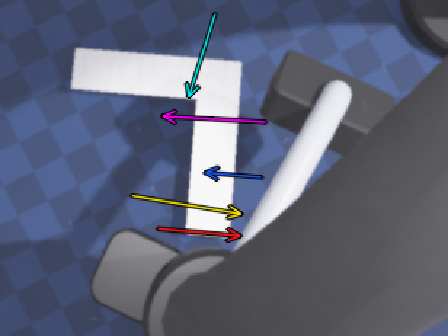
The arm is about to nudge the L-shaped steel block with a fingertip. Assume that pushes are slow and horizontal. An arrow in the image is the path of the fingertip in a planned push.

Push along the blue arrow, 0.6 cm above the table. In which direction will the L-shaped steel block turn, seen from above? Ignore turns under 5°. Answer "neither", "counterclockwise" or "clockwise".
clockwise
